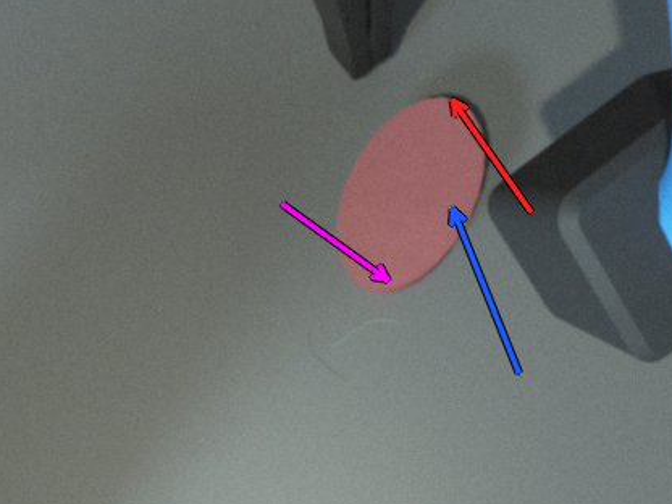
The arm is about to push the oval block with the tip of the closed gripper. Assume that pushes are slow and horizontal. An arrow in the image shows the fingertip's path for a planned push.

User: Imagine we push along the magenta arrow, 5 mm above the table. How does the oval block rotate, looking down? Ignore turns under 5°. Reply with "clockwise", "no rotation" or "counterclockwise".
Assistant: counterclockwise
